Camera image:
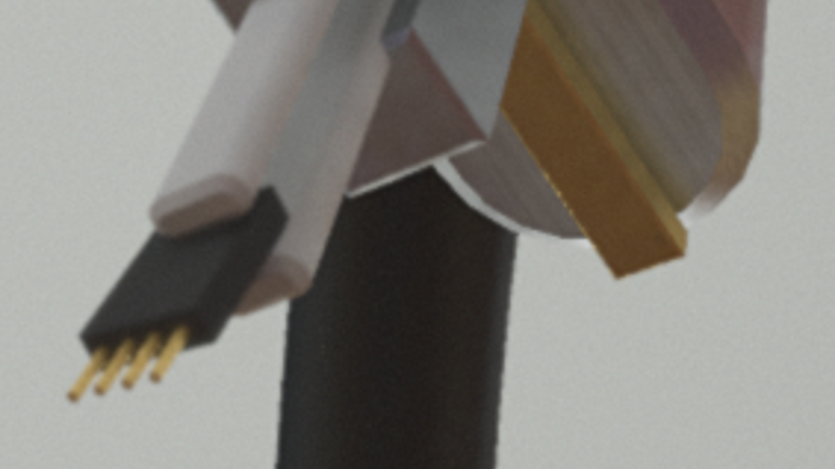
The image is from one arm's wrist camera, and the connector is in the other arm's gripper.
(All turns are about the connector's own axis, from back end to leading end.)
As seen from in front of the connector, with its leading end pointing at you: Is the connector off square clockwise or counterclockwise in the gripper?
clockwise
